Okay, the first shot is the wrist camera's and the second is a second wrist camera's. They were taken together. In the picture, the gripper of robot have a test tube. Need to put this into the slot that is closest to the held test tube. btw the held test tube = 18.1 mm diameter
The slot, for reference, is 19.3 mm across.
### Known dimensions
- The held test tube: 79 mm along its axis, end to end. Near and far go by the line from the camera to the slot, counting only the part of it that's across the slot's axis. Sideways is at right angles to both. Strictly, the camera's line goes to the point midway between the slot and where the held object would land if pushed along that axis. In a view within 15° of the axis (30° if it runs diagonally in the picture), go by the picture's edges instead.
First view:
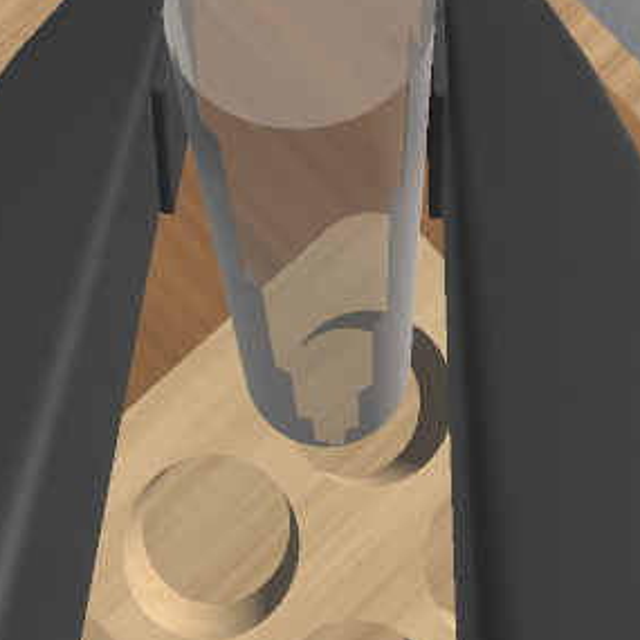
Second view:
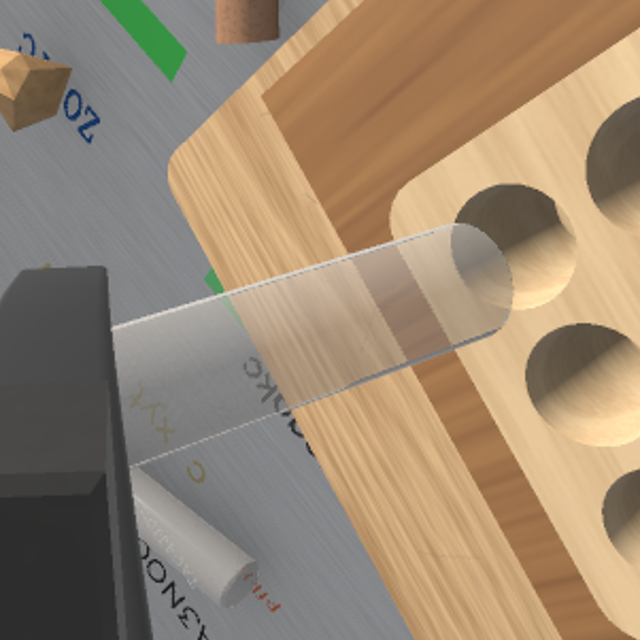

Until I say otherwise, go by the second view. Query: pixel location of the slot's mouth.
(510, 247)

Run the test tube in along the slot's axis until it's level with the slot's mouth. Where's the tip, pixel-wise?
(484, 272)

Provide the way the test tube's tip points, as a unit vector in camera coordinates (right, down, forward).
[0.89, -0.29, 0.35]

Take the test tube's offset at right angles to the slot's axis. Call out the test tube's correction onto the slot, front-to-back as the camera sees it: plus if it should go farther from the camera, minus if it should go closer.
-6 mm

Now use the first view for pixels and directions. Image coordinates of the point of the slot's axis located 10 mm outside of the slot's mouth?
(376, 396)

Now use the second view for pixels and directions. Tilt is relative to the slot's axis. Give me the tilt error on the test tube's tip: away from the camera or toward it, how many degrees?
Toward the camera, 14°

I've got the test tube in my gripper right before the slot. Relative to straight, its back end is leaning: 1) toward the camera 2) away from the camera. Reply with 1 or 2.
2

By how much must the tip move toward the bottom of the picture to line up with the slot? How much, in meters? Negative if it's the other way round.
-0.001

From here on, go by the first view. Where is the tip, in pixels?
(327, 366)

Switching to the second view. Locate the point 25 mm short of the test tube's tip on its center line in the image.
(337, 324)

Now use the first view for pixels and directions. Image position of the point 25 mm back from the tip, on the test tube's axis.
(321, 287)

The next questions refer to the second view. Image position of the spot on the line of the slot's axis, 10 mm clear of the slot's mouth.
(476, 265)

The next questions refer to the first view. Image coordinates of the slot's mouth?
(368, 397)

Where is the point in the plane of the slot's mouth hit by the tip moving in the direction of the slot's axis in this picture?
(325, 367)

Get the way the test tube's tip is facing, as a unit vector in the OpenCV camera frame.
[0.00, 0.50, 0.87]

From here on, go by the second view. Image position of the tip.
(469, 280)

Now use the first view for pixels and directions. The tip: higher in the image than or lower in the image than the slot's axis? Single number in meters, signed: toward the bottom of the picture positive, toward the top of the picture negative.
-0.003

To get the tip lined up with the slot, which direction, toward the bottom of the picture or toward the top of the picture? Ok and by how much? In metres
0.003 m down
